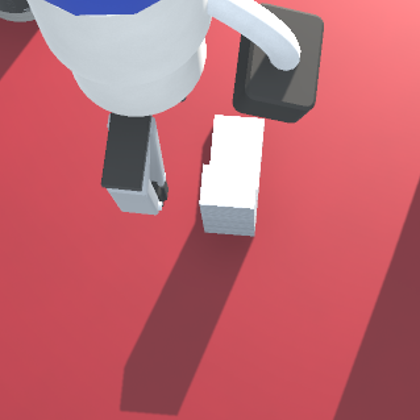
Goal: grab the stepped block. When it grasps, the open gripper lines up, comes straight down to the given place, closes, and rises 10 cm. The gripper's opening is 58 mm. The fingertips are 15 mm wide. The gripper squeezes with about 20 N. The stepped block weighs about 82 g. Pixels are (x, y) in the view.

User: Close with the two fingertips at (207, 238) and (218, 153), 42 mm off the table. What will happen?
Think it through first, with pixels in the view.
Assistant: Way in: clear.
The fingers overlap it by 32 mm from their tips.
Width at the pads: 26 mm
Once gripped, the pads press on it head-on.
Weight: about 82 g
Center of mass: (231, 189), 17 mm horizontally from the middle of where it's gripped
The pads can hold that.
Answer: It's held firmly, and lifts cleanly.
